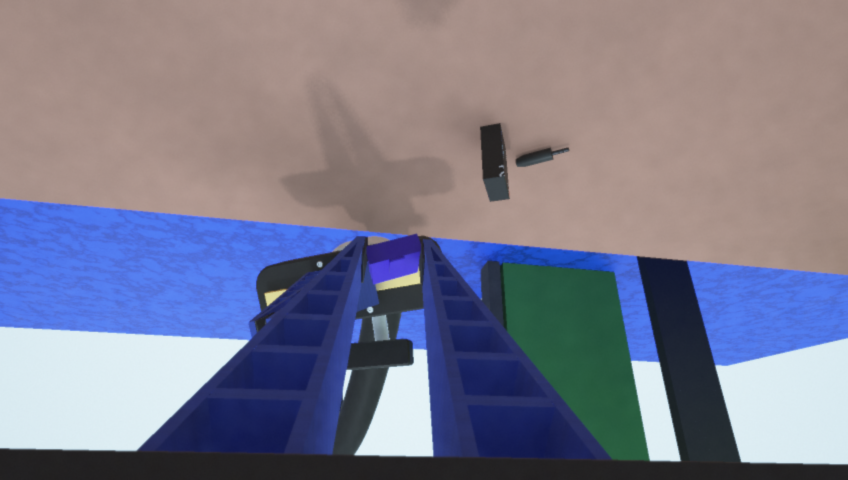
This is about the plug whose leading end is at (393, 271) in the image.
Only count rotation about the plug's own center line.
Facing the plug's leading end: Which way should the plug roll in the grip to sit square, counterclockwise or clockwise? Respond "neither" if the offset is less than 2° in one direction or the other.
counterclockwise
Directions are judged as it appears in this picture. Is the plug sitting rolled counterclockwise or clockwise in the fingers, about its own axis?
counterclockwise
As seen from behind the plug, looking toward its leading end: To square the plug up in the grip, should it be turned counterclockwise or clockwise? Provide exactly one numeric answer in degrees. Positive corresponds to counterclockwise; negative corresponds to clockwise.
-18.8
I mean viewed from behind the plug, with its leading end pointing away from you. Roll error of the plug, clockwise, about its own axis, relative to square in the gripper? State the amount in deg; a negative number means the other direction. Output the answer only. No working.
-18.8
